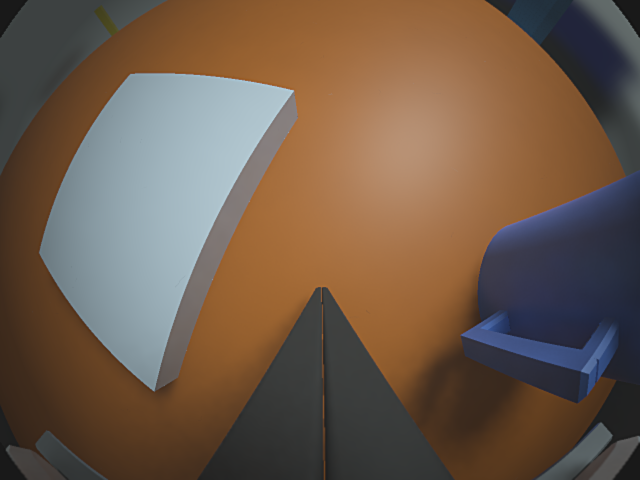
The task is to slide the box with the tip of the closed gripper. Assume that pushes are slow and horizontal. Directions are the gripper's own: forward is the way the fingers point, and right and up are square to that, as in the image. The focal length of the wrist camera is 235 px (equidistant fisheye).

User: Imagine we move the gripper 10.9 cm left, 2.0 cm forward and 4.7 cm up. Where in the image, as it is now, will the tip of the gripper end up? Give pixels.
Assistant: [145, 200]

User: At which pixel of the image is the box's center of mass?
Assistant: [125, 189]

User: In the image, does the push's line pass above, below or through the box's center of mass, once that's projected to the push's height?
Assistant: Through it

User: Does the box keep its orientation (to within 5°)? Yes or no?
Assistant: Yes

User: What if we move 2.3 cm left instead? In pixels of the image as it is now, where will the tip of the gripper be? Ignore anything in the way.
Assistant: [273, 290]

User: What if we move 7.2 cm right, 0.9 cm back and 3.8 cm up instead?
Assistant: [478, 213]
